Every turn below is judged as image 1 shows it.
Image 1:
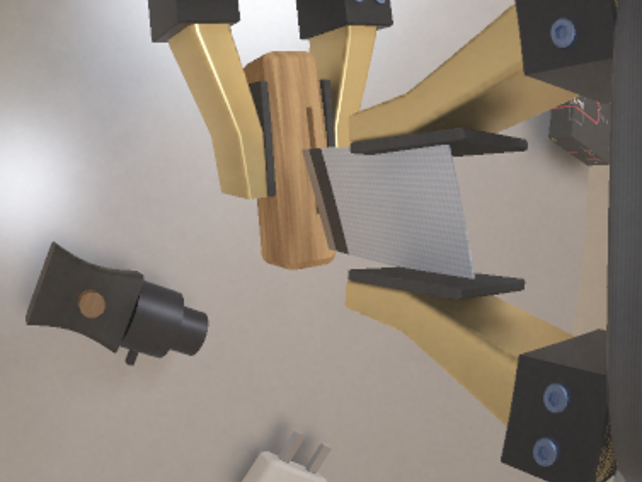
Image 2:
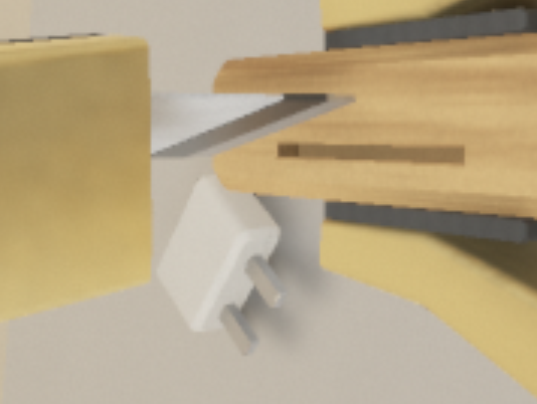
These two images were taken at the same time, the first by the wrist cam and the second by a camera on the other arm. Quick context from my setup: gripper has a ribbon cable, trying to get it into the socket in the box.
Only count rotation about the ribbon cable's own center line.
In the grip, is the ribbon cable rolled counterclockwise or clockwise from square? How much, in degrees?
21 deg counterclockwise
